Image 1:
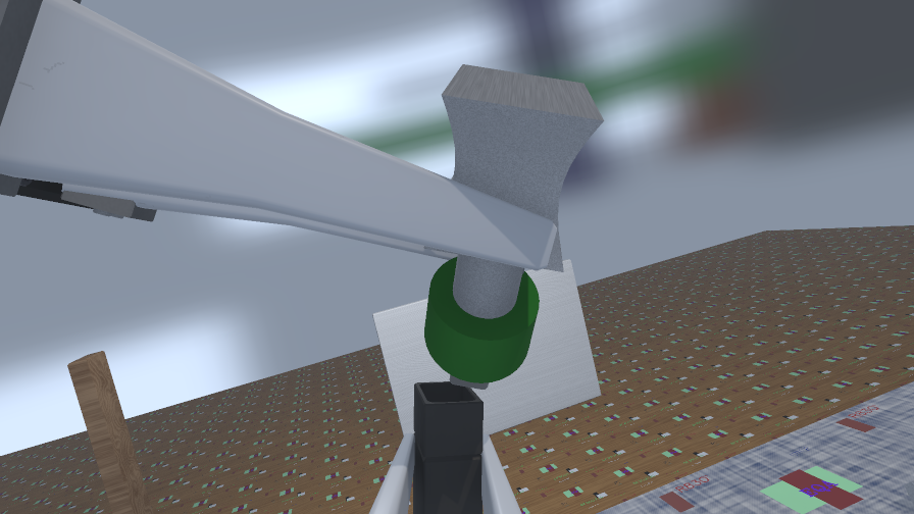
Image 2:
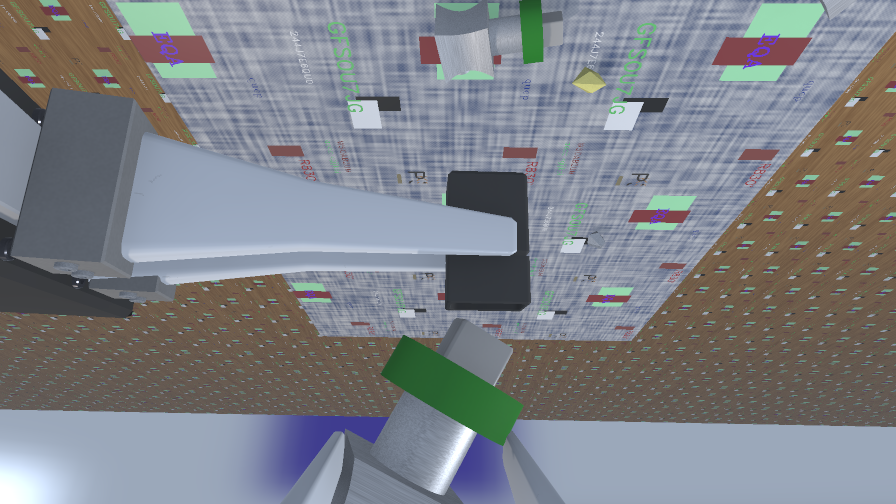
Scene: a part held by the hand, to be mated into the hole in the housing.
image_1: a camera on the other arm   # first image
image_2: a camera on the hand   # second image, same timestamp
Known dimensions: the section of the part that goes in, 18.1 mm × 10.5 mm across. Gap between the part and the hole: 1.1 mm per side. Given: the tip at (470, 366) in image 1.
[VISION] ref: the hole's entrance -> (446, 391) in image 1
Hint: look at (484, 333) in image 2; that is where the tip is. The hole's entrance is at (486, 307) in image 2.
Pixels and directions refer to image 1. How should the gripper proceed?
Swing the part's back end 7° to the left and 28° away from the viewer, pivoting on its tip. Twist it 16° anticlockwise, as seen from its back end. Shift the part 6.7 mm to the left and 1.5 mm toward the viewer. Then slide it straight in.
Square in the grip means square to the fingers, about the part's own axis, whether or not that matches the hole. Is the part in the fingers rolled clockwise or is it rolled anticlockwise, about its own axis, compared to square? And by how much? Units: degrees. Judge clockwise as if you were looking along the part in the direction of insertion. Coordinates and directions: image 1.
Clockwise, 15°
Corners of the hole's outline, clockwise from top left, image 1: (419, 383), (461, 381), (477, 400), (429, 402)
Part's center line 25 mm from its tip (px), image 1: (484, 291)
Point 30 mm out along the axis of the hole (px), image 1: (447, 283)
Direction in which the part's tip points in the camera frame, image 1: [-0.13, 0.87, 0.48]
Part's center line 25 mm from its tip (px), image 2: (442, 409)
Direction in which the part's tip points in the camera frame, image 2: [0.50, -0.84, 0.21]
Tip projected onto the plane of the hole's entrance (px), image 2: (484, 310)
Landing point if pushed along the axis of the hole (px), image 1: (470, 390)
